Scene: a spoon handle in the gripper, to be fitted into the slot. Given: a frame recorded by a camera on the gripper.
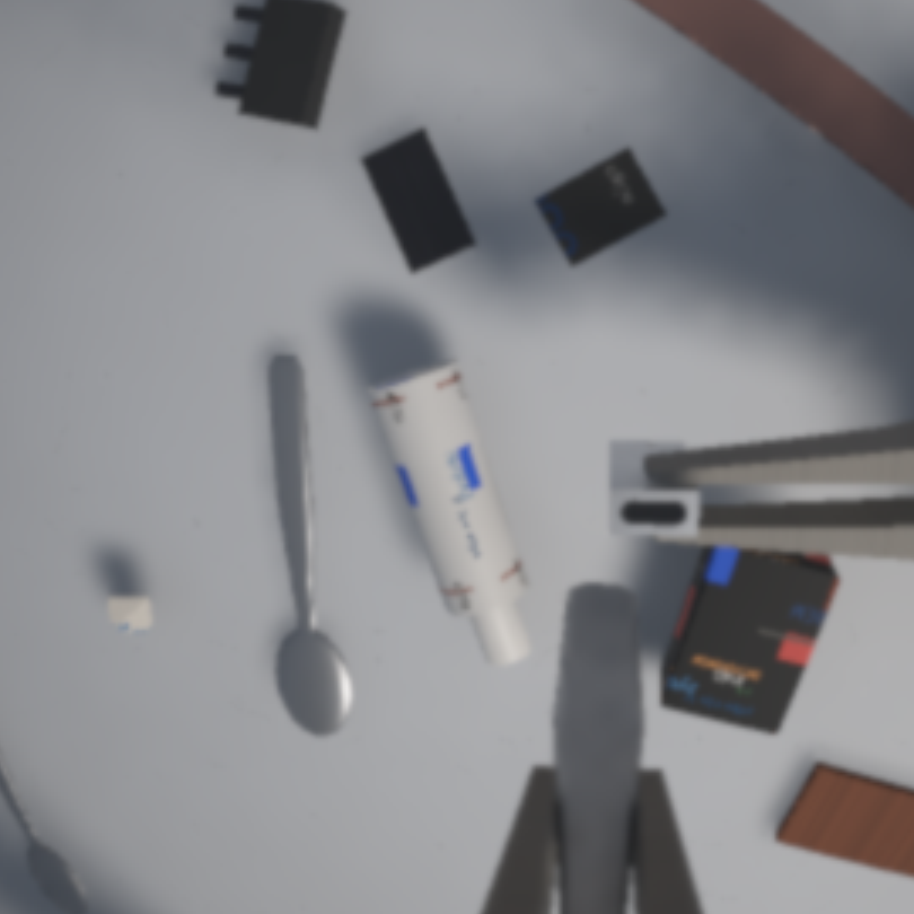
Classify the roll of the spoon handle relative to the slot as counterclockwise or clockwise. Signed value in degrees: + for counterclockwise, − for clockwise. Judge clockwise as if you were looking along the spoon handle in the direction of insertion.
-4

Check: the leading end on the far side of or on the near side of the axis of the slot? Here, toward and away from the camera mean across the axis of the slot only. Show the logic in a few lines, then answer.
Leading end at (602, 588), slot at (653, 513)
Gap along the axis ≈ 26.7 mm
Pushed straight in, it lands at (603, 537)
Its miss has a component of 21.7 px to the far side
Scale that way ≈ 4.72 px/mm
Offset = 21.7 / 4.72 = 4.6 mm
Answer: Far side

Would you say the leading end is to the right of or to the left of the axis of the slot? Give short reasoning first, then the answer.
Leading end at (602, 588), slot at (653, 513)
Gap along the axis ≈ 26.7 mm
Pushed straight in, it lands at (603, 537)
Its miss has a component of 51.3 px left
Scale that way ≈ 5.01 px/mm
Offset = 51.3 / 5.01 = 10.2 mm
Answer: Left
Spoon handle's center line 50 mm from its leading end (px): (598, 741)
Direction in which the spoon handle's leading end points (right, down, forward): [0.03, -0.19, 0.98]
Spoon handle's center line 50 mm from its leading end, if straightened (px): (598, 741)
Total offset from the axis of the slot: 11.2 mm
